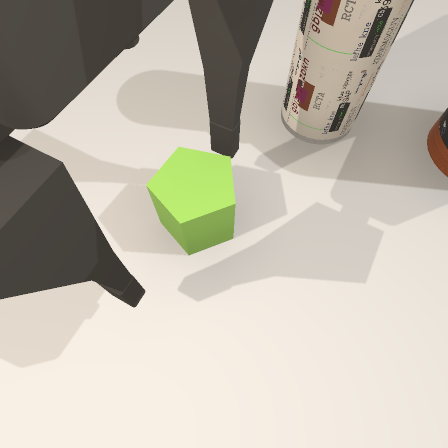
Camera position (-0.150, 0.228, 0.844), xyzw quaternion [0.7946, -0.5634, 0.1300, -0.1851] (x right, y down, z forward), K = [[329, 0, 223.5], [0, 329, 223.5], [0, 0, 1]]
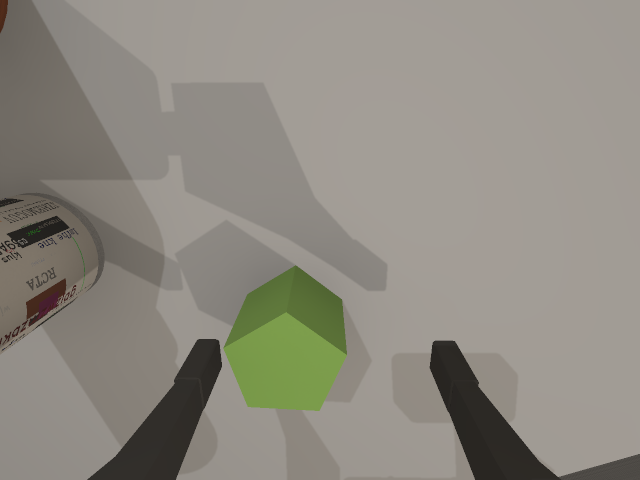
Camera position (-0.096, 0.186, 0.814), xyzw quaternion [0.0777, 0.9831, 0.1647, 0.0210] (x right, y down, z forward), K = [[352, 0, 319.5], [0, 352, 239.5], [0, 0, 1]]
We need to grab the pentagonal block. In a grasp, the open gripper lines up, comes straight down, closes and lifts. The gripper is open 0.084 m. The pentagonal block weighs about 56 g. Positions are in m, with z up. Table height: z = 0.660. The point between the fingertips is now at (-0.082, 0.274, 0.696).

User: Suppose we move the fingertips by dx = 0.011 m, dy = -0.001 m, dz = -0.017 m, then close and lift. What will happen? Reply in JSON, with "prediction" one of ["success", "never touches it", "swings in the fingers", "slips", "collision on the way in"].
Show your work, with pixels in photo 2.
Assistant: Open fingertips: (206, 330) and (394, 331)
Their height above the table: 0.019 m
Way in: clear.
The fingers overlap it by 0.024 m from their tips.
Width at the pads: 0.045 m
Once gripped, the pads press on it about 5° from head-on.
Weight: about 56 g
Center of mass: (290, 335), 0.001 m horizontally from the middle of where it's gripped
The pads can hold that.
Answer: {"prediction": "success"}

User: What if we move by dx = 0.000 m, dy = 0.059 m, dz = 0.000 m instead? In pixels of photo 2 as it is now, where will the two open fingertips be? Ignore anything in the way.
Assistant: (253, 460) and (438, 462)
